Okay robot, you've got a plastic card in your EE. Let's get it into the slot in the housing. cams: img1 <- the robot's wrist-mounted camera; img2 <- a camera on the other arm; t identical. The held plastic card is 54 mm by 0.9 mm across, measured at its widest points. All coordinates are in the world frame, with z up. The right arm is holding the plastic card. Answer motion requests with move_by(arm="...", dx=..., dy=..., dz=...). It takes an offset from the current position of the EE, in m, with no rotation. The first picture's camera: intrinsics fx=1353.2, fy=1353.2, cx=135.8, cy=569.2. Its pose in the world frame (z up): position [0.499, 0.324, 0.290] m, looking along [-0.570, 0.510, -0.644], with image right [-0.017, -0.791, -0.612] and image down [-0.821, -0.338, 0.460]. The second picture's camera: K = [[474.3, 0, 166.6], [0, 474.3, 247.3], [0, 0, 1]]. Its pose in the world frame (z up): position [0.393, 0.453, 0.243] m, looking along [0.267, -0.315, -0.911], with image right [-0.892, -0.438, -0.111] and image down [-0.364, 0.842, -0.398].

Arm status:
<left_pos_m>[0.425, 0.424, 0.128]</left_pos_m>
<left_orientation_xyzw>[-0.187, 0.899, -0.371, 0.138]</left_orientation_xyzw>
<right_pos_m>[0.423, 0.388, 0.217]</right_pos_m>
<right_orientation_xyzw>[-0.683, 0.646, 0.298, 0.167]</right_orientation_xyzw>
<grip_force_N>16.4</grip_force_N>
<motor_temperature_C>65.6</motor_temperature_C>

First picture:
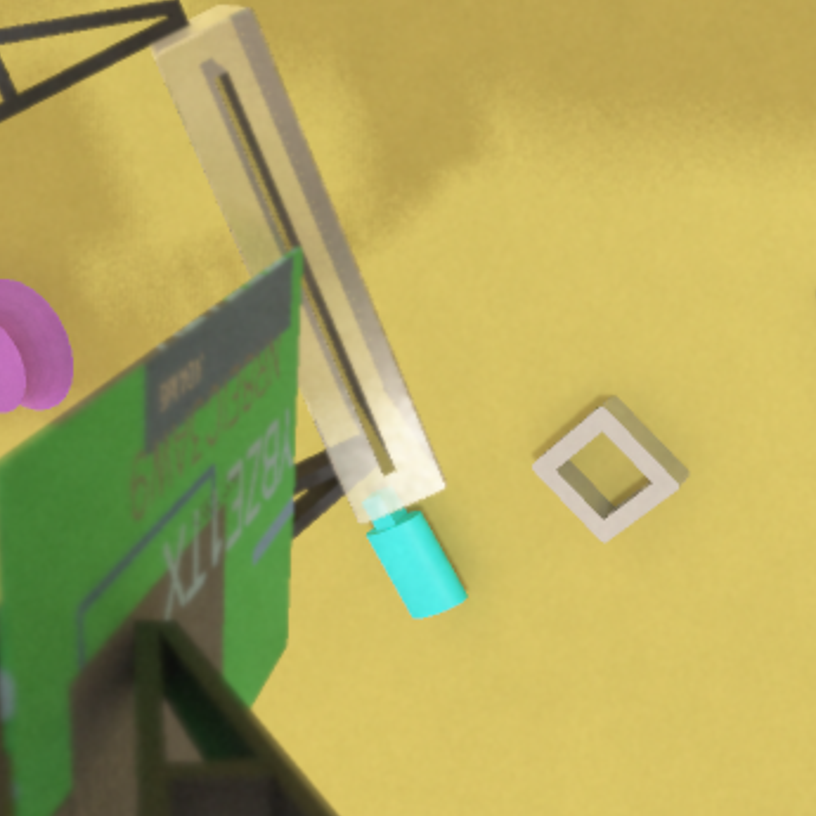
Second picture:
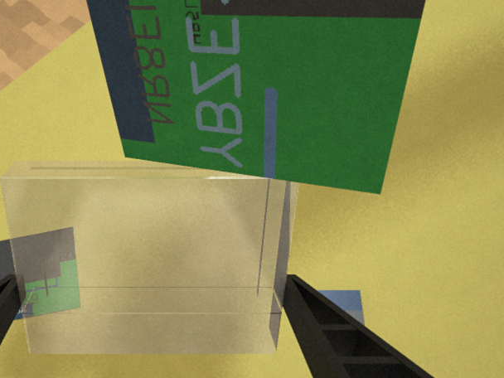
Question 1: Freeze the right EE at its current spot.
move_by(arm="right", dx=0.000, dy=0.000, dz=0.000)

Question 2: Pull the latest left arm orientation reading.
[-0.187, 0.899, -0.371, 0.138]

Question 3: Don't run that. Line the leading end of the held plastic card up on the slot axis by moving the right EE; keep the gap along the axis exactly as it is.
move_by(arm="right", dx=0.021, dy=0.001, dz=-0.005)
